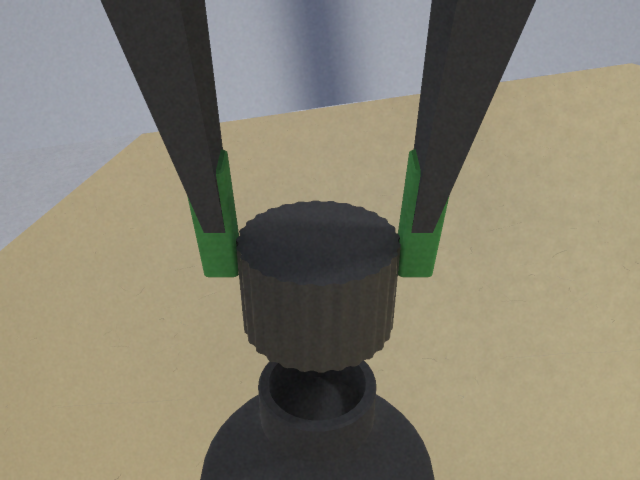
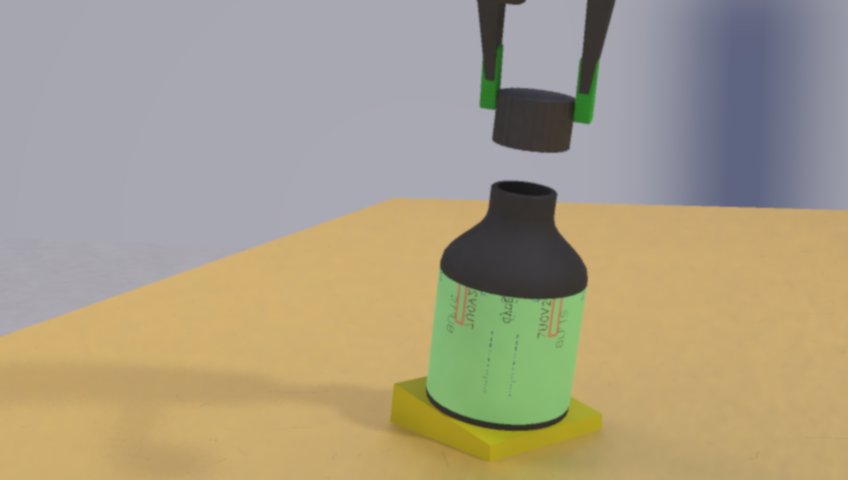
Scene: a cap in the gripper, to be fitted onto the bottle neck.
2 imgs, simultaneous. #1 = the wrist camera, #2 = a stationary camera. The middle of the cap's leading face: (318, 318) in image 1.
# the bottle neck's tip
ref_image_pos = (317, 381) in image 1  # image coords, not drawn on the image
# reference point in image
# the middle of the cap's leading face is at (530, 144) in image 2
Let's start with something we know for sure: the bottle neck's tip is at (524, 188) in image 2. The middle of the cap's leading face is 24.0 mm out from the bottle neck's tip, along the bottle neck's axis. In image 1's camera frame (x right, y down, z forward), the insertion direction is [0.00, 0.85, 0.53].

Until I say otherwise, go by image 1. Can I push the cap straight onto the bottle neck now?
Yes. It's lined up and straight, so guide it straight on.
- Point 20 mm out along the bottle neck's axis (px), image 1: (317, 329)
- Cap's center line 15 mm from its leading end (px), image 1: (318, 273)
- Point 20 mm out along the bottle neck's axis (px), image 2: (529, 151)
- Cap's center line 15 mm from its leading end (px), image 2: (534, 115)
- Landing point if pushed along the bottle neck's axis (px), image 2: (524, 188)
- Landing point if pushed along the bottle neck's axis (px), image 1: (318, 381)
